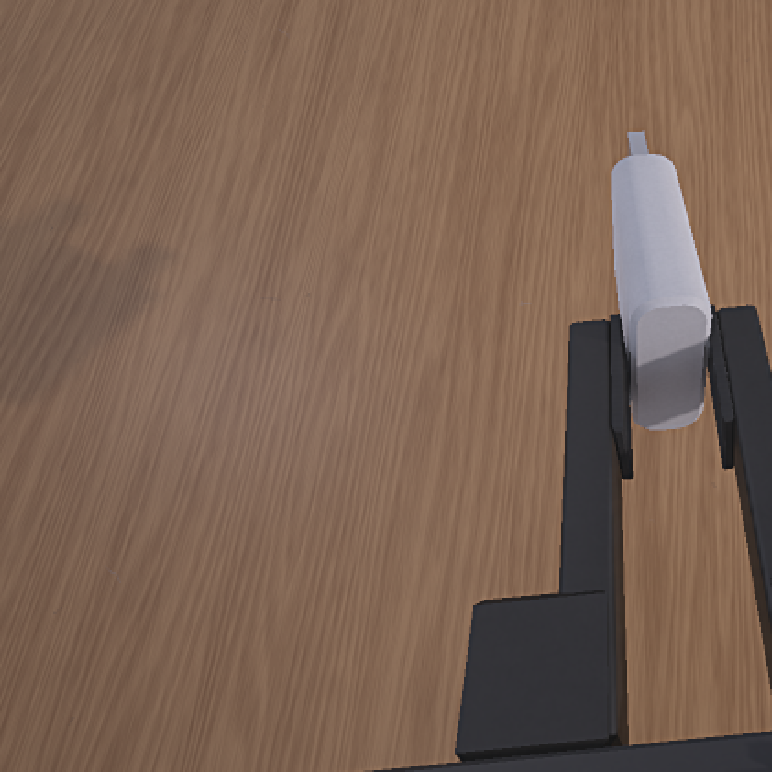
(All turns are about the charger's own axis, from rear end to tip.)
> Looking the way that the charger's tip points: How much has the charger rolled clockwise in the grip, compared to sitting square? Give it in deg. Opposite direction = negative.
5

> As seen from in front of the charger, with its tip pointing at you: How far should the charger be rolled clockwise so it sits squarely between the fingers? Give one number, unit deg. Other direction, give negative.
5

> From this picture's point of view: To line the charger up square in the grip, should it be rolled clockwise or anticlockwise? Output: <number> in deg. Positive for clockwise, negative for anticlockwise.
-5

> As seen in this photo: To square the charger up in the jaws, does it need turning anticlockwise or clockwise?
Anticlockwise
